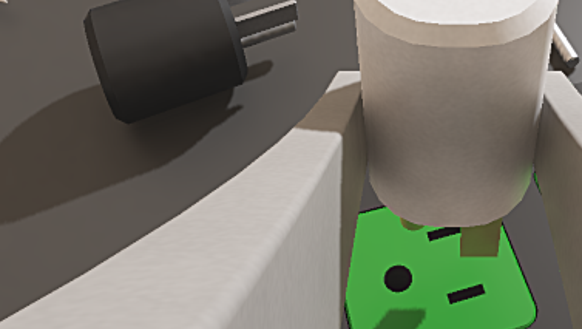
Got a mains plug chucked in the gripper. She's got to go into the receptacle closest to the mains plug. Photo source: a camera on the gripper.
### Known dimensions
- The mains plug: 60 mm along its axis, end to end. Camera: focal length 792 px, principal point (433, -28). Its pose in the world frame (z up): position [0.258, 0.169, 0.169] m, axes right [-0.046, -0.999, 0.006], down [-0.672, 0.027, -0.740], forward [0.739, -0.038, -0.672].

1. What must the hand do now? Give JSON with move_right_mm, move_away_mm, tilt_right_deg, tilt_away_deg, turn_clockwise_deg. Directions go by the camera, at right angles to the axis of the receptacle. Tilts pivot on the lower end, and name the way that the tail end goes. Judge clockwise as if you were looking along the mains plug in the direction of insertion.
{"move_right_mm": -3.2, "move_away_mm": -1.8, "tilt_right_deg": 0, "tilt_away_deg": 0, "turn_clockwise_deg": -17}
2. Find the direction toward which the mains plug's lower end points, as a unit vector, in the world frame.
[0.00, 0.00, -1.00]
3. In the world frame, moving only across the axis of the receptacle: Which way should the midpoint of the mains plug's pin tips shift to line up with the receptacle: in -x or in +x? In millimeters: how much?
-x, 1.5 mm
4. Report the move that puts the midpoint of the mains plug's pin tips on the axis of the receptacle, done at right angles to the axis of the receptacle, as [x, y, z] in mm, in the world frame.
[-1.5, 3.3, 0.0]
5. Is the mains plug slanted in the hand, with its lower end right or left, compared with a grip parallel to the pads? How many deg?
0°
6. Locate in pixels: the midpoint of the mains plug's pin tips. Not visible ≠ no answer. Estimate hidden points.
(447, 220)
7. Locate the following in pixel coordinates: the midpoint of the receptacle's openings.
(428, 269)
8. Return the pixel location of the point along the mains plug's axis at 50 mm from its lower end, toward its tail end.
(454, 18)
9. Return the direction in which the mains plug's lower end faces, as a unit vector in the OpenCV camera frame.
[-0.01, 0.74, 0.67]
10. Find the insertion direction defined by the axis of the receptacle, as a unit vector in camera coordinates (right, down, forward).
[-0.01, 0.74, 0.67]
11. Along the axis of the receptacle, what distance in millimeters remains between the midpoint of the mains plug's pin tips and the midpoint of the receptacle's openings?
14.4 mm
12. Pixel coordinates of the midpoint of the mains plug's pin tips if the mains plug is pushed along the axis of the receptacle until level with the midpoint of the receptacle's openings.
(446, 261)
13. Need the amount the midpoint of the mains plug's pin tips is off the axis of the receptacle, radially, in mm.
3.6 mm
